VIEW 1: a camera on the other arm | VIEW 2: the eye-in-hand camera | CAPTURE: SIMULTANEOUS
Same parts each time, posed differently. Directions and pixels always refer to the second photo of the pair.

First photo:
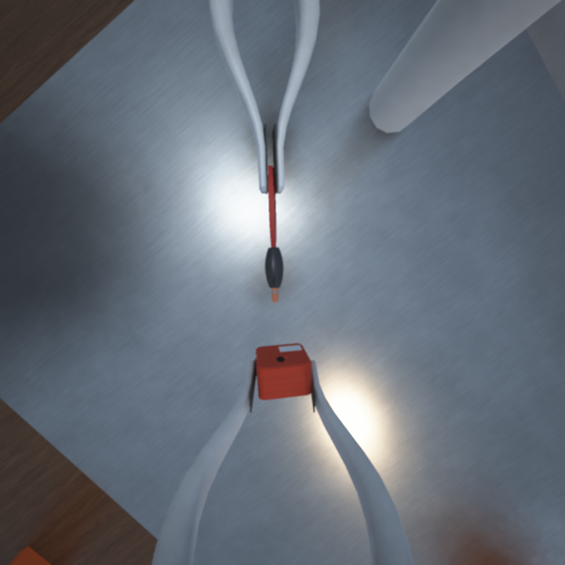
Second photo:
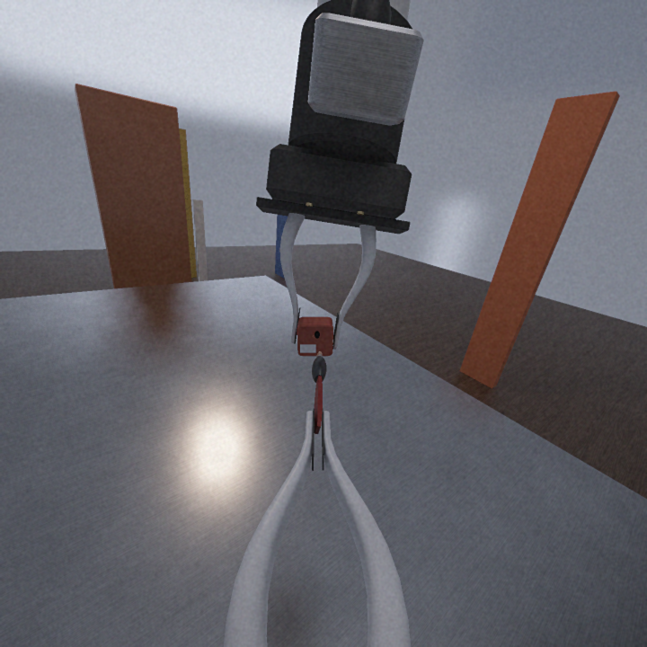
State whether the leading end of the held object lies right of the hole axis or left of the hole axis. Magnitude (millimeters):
right, 1.6 mm
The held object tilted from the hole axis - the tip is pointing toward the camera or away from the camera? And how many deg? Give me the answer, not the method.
toward, 5 degrees
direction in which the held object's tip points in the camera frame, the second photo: [0.00, -0.47, 0.88]

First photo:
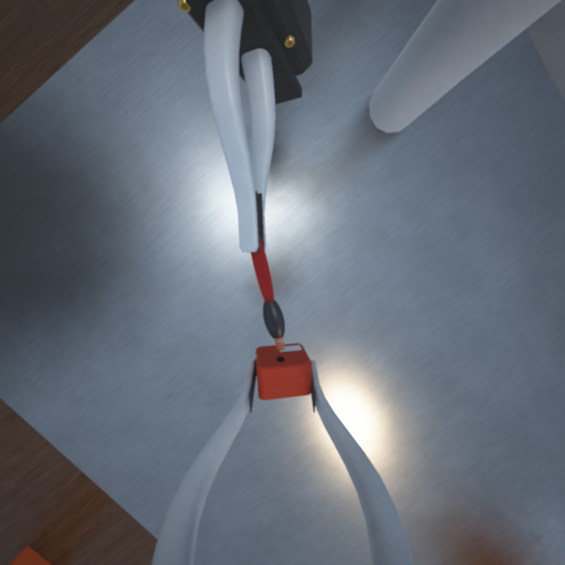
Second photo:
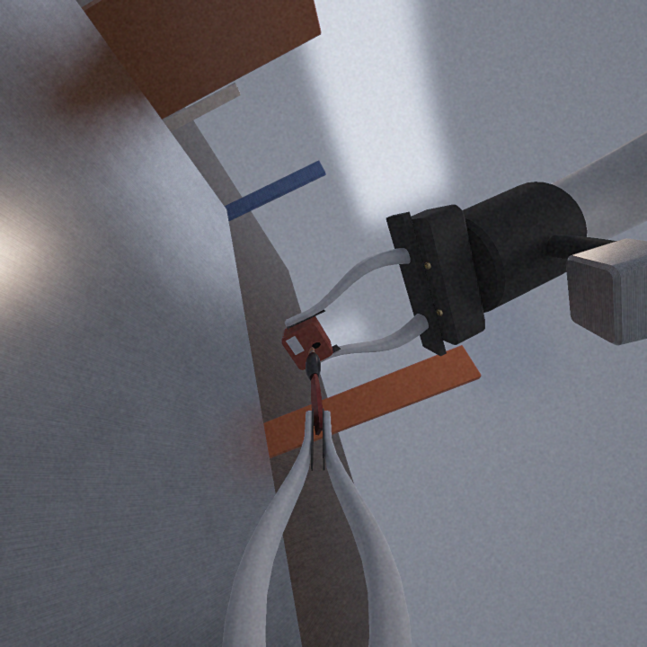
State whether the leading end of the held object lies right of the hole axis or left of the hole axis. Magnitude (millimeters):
left, 3.1 mm
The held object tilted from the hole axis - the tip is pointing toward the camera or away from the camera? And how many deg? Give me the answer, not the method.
toward, 11 degrees
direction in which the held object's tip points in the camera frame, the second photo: [-0.09, -0.53, 0.84]

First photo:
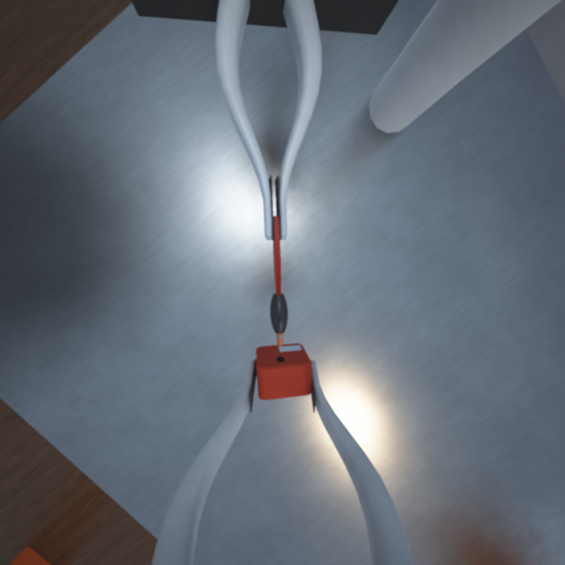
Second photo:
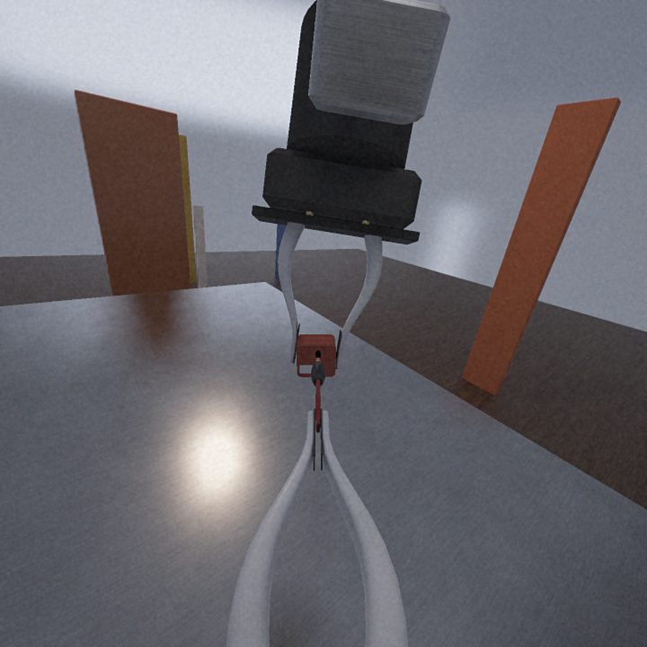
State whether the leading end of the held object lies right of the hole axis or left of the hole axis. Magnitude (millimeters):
0.0 mm
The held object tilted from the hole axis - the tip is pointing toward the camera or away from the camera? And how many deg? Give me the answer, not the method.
0 degrees
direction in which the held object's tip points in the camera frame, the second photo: [-0.02, -0.39, 0.92]

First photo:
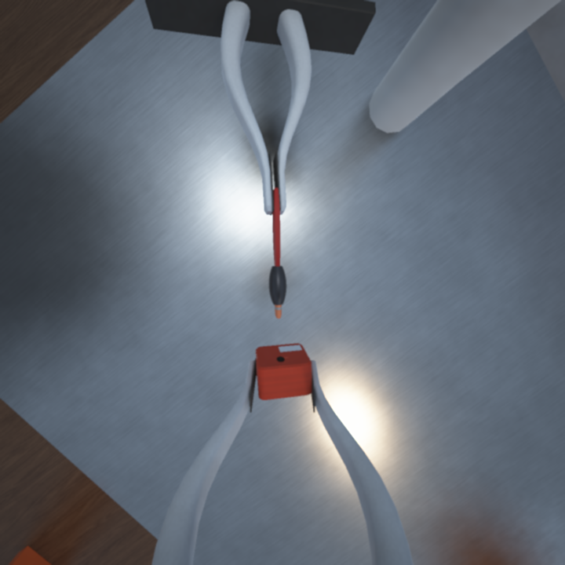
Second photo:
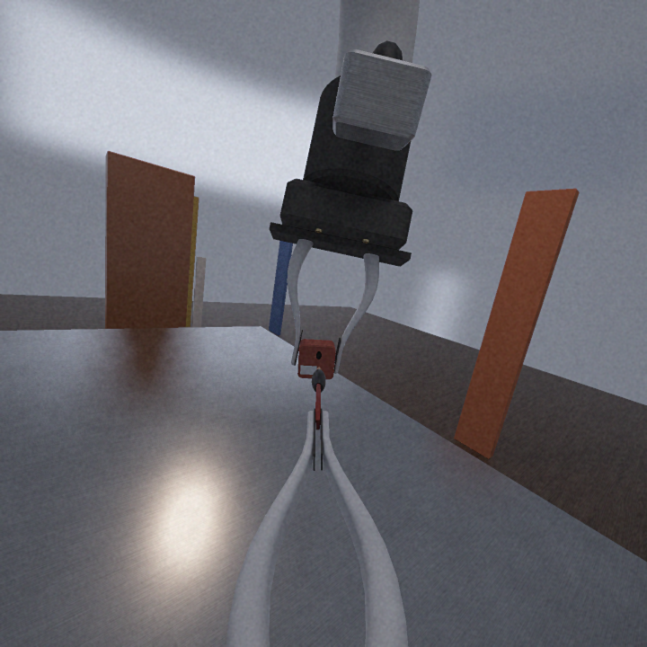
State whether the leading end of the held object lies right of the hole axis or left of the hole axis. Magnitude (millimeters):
left, 0.3 mm
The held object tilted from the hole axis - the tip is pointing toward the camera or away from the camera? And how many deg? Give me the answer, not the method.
toward, 3 degrees
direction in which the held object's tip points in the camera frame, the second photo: [-0.01, -0.25, 0.97]

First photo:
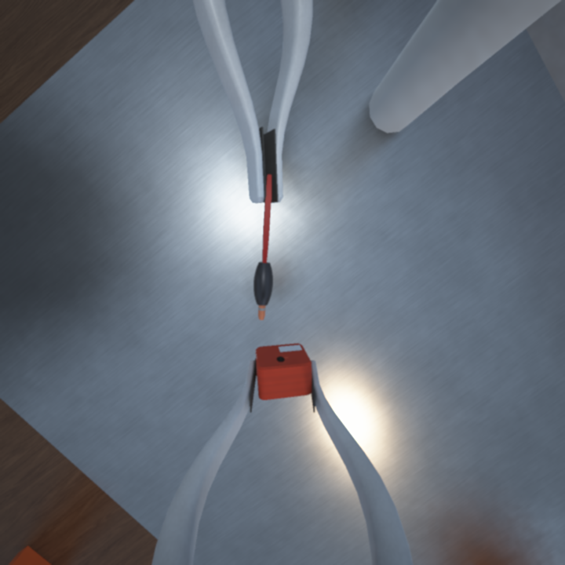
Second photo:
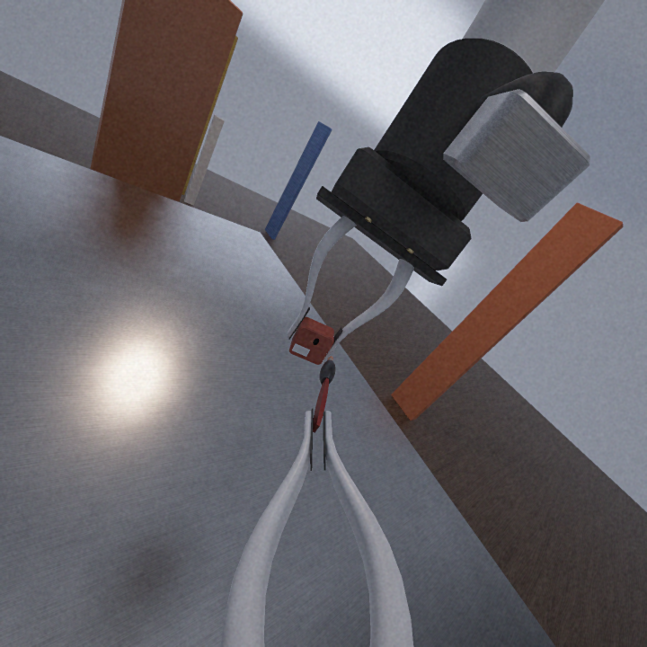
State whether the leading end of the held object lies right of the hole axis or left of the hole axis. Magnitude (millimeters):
right, 10.5 mm
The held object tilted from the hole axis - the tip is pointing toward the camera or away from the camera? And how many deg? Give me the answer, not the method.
away, 2 degrees
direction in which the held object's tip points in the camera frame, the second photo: [0.13, -0.42, 0.90]

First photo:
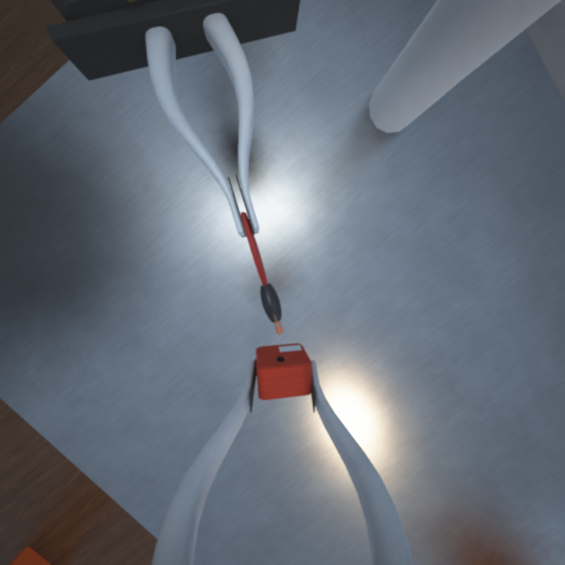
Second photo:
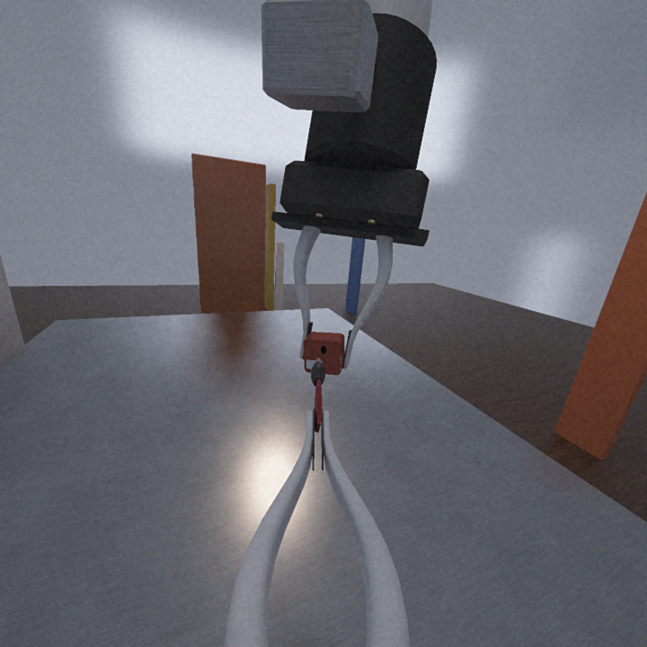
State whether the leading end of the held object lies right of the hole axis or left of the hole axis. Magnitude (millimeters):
left, 0.6 mm
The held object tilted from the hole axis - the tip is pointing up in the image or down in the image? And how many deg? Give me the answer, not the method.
up, 6 degrees
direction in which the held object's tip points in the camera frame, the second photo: [-0.02, -0.39, 0.92]
